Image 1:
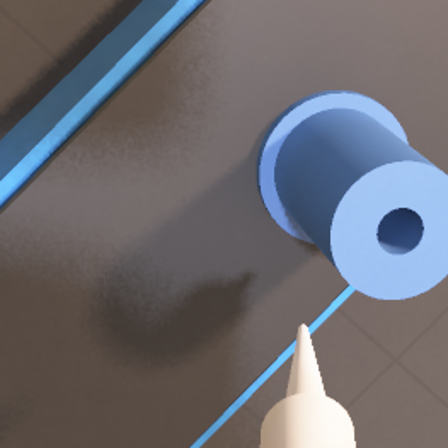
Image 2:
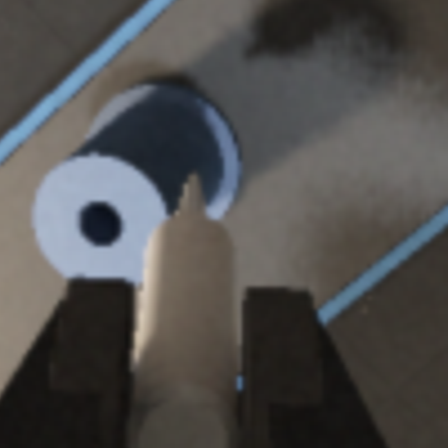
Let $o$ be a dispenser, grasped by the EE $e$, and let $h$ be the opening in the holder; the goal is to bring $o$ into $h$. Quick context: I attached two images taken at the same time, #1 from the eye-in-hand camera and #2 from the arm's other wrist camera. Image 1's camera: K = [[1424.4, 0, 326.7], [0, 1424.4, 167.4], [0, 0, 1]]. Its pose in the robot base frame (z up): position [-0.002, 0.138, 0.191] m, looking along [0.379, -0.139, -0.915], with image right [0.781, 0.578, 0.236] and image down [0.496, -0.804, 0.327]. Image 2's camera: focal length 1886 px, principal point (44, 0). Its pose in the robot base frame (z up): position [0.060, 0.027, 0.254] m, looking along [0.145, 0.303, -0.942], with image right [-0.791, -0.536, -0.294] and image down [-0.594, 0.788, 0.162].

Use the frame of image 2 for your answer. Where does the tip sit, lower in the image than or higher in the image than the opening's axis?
Higher
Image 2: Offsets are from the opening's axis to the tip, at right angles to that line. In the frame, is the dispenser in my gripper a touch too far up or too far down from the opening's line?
up
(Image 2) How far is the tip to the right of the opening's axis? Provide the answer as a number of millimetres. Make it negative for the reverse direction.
13
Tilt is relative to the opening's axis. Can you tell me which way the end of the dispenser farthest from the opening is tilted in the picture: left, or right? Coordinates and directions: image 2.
Right
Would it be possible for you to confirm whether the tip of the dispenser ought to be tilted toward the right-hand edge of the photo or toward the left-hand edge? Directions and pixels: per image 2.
It ought to be tilted toward the right-hand edge.
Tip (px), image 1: (303, 328)
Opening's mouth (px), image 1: (400, 231)
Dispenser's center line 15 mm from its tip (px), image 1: (305, 387)
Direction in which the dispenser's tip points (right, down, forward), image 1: [-0.03, -0.29, 0.96]
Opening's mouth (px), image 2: (100, 223)
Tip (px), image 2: (194, 177)
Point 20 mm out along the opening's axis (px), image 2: (43, 281)
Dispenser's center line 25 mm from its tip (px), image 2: (190, 252)
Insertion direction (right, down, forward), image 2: [0.34, -0.21, 0.92]
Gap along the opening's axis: 6 mm
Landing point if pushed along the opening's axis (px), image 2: (206, 163)
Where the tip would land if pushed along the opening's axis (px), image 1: (290, 310)
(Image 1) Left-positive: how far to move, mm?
-13 mm
